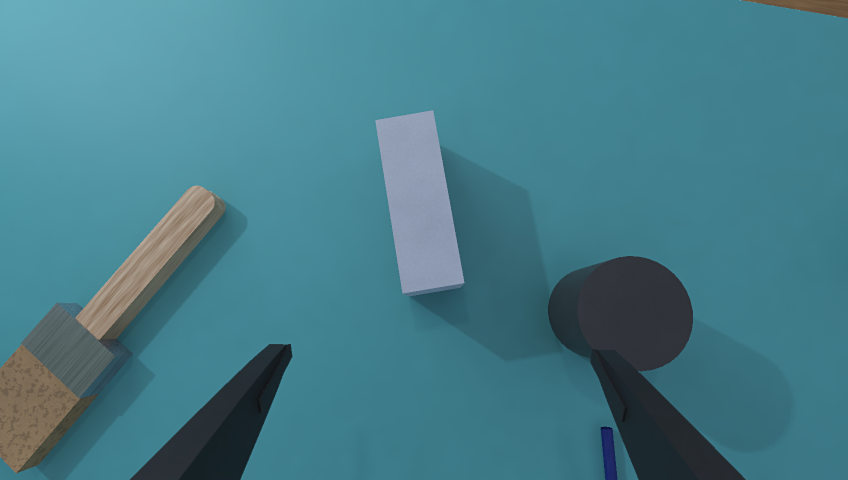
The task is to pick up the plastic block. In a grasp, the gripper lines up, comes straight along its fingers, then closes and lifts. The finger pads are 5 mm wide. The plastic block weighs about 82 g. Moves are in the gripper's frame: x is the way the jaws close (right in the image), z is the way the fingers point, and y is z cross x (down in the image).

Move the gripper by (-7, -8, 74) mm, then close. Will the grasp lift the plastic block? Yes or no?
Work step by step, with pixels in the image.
Open fingertips: (325, 240) and (524, 242)
Their height above the table: 37 mm
Way in: clear.
The fingers overlap it by 4 mm from their tips.
Width at the pads: 28 mm
Once gripped, the pads press on it about 10° from head-on.
Weight: about 82 g
Center of mass: (420, 208)
The pads can hold that.
Answer: Yes

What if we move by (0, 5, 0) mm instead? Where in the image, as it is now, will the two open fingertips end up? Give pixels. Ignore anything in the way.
(293, 364) and (588, 370)

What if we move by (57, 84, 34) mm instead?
(465, 466) and (673, 472)

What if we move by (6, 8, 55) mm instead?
(348, 290) and (560, 293)

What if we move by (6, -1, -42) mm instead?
(253, 462) and (683, 474)

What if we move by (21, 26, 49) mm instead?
(382, 334) and (595, 337)

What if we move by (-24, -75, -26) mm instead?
(77, 97) and (555, 95)

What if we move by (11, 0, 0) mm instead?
(326, 350) and (627, 356)

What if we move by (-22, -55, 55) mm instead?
(266, 143) and (505, 143)
